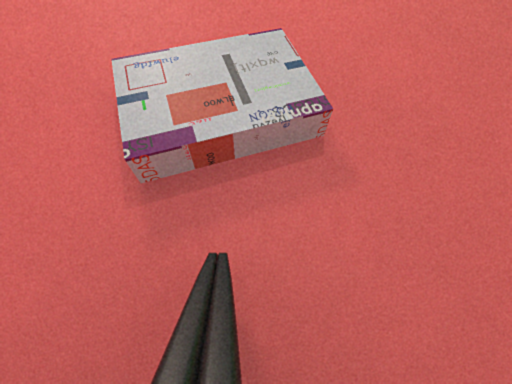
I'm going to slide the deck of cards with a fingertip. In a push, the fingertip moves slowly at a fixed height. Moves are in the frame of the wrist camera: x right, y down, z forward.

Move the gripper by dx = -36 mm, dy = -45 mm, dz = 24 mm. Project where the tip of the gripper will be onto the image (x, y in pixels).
(139, 140)

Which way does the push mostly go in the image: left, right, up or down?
up

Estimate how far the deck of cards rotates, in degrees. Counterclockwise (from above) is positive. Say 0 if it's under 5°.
-15
